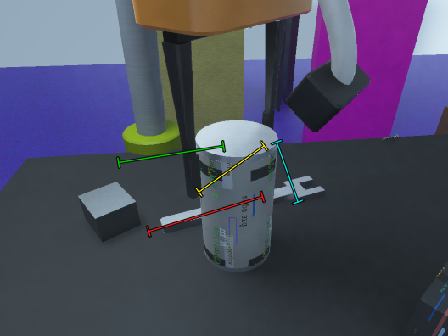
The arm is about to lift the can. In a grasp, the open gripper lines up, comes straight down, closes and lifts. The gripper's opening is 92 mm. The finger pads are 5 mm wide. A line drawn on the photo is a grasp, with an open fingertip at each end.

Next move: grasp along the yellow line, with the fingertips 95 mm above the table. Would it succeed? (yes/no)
yes
